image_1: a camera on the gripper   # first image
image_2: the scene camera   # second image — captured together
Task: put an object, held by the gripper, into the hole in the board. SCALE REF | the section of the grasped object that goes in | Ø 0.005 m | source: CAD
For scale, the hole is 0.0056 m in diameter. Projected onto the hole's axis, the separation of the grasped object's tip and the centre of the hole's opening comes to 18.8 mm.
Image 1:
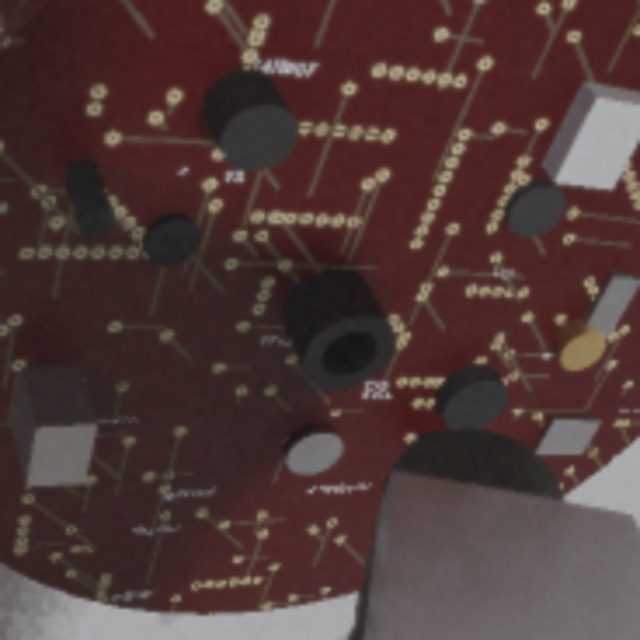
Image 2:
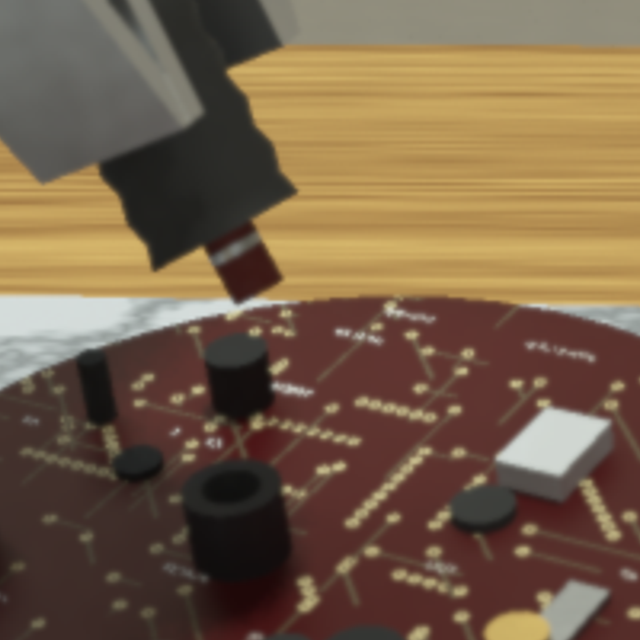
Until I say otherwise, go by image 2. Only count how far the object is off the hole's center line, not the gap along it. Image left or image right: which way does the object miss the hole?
Image right

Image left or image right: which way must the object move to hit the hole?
Image left

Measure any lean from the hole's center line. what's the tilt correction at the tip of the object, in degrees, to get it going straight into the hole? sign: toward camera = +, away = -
-27°

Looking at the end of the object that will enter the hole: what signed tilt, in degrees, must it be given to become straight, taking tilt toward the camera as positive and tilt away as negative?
-27°

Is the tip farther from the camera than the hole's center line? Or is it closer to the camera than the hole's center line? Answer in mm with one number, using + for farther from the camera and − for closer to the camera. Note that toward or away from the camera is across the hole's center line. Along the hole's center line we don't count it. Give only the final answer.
0.7

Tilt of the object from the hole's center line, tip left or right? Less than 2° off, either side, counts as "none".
Right

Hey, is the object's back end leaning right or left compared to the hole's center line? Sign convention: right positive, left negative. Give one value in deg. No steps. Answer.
-19
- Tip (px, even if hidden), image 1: (478, 467)
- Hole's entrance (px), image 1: (350, 354)
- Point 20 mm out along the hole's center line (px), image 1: (429, 511)
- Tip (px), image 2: (259, 293)
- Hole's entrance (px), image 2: (231, 486)
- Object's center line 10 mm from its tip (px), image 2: (205, 193)
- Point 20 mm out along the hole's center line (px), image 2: (197, 296)
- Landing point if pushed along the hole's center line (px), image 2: (289, 472)
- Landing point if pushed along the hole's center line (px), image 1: (399, 321)

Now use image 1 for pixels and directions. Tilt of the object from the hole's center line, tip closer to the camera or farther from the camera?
Farther

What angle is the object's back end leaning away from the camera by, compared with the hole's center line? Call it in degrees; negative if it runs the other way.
-27

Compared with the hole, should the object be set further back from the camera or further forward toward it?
Further back

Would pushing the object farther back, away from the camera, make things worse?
No
